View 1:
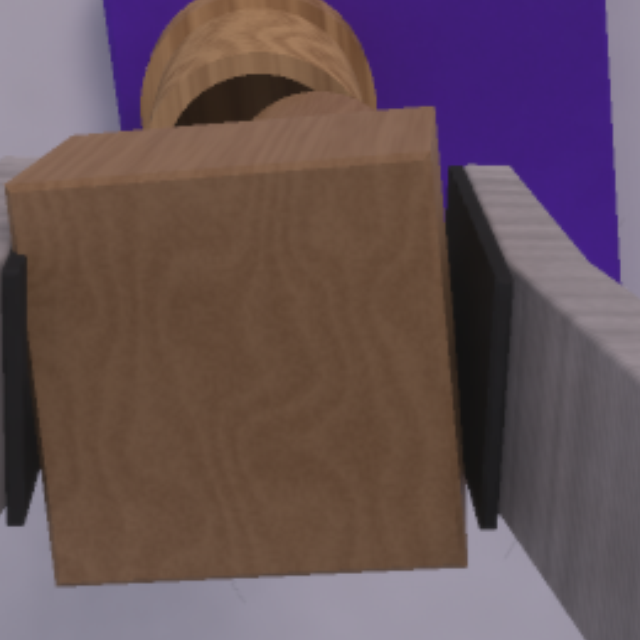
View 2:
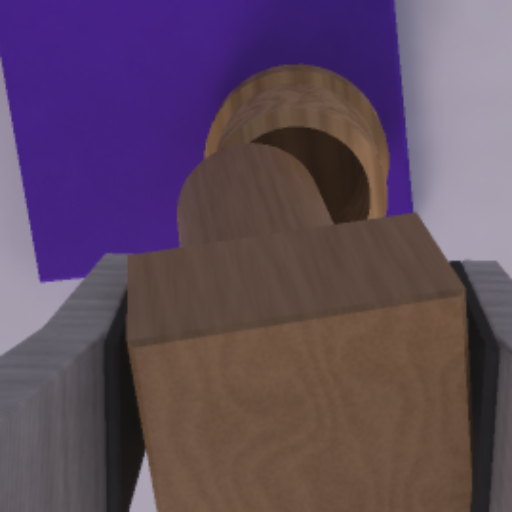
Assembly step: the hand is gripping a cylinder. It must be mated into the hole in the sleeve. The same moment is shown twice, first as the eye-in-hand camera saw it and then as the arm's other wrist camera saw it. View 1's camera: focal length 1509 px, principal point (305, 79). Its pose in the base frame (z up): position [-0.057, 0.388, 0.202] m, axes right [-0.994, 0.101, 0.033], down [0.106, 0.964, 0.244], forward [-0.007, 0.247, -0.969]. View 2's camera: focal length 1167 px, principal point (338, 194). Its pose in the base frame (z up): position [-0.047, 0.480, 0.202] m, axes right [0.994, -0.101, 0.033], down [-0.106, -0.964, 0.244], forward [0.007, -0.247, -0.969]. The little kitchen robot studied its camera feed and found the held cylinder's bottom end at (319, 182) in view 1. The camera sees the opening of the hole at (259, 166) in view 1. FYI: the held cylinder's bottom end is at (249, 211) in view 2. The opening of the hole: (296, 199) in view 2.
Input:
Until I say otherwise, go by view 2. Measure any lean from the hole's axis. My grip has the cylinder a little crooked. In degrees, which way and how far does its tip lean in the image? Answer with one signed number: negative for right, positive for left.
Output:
8°

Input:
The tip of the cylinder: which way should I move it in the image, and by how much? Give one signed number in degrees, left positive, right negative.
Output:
-8°

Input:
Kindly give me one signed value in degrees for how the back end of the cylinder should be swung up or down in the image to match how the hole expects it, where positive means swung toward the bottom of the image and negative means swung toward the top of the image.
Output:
-6°

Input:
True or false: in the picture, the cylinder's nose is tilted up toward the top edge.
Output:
True

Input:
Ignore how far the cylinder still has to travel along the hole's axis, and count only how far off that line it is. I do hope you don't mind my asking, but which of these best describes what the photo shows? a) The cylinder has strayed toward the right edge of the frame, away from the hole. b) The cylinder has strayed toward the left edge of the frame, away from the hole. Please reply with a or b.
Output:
b

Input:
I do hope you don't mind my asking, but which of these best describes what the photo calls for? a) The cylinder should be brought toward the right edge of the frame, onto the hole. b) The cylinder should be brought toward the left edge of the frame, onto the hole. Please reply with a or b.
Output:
a
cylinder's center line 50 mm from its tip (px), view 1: (260, 320)
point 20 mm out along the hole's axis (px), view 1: (260, 226)
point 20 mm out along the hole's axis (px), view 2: (296, 238)
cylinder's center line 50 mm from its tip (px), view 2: (297, 389)
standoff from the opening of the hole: 6 mm
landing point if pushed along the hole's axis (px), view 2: (251, 200)
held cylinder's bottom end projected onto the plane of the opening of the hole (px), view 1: (317, 164)
